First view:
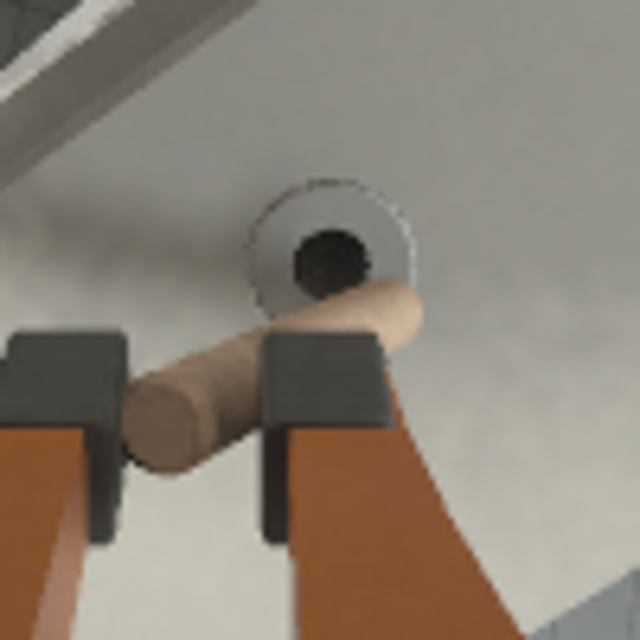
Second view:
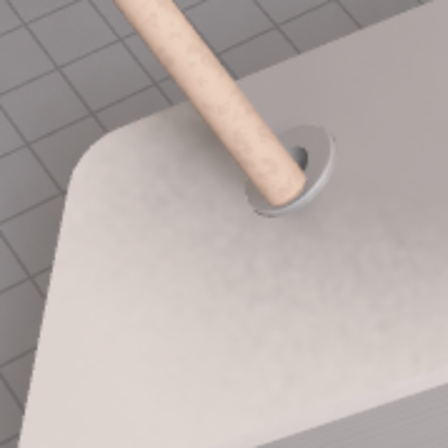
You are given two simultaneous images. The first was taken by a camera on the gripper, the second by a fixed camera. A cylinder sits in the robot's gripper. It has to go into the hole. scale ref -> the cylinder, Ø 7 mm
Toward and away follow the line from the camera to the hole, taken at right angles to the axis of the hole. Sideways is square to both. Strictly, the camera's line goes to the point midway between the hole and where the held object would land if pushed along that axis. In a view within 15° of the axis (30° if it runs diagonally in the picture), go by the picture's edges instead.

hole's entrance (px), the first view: (331, 265)
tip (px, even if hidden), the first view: (388, 312)
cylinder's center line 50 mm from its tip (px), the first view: (233, 389)
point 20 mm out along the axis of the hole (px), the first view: (339, 337)
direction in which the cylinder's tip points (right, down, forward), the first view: [0.29, -0.15, 0.95]
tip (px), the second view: (290, 194)
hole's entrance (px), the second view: (288, 167)
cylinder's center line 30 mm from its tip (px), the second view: (172, 40)
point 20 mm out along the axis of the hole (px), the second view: (212, 90)
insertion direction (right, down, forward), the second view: [0.54, 0.66, 0.52]
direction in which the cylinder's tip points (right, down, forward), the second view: [0.58, 0.80, 0.18]
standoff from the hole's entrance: 1 mm
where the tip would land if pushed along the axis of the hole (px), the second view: (294, 198)
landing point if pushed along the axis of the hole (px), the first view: (387, 308)
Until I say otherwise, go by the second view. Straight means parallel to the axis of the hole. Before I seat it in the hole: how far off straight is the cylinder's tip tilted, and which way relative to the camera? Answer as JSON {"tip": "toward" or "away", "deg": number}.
{"tip": "toward", "deg": 20}
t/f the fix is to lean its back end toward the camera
true
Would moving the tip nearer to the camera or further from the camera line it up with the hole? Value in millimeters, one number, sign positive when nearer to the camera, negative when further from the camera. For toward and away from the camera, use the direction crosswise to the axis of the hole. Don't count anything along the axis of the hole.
-7
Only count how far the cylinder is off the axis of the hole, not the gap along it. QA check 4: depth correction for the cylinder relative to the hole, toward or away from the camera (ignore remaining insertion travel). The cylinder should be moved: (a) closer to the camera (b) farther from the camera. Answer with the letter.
b
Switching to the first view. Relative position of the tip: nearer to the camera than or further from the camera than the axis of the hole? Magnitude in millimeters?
further, 5 mm
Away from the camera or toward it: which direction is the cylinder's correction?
Toward the camera.
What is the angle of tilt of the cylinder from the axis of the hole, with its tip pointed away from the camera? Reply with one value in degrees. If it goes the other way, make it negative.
16
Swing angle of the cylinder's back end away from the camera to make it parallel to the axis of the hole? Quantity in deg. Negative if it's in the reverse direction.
16
